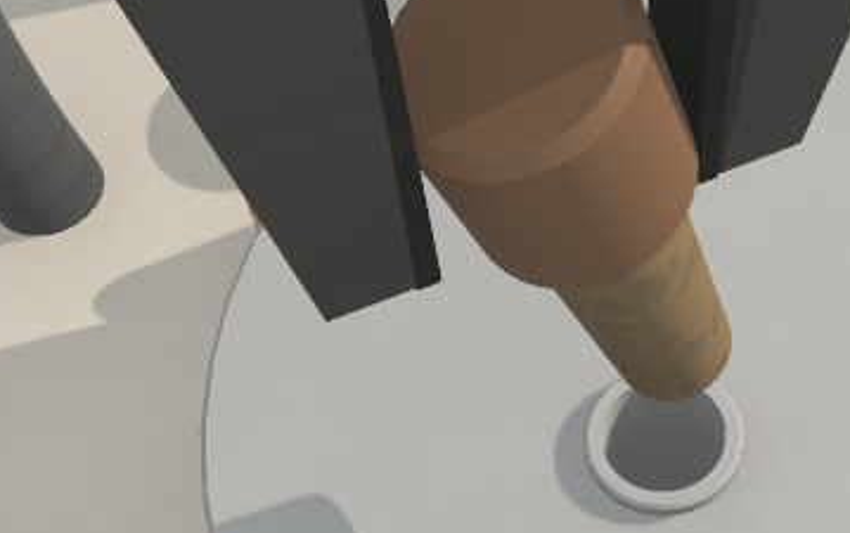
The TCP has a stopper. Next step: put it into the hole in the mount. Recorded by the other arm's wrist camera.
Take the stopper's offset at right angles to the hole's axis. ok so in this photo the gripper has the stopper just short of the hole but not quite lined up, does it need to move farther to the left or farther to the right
farther to the left

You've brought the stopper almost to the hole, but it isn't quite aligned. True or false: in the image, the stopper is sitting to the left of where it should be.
False

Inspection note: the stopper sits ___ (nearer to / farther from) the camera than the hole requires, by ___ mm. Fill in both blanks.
Farther from, 1.4 mm

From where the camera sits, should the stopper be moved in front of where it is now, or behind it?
in front

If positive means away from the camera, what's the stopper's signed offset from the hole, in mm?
+1.4 mm

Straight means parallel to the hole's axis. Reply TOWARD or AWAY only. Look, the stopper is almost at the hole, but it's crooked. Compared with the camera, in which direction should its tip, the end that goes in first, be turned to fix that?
TOWARD

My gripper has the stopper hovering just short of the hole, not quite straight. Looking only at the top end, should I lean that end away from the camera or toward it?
Away from the camera.

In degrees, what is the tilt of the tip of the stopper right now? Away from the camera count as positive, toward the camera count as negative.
+6°

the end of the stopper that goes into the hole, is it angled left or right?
right

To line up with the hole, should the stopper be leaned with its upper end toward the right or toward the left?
Its upper end should be leaned toward the right.
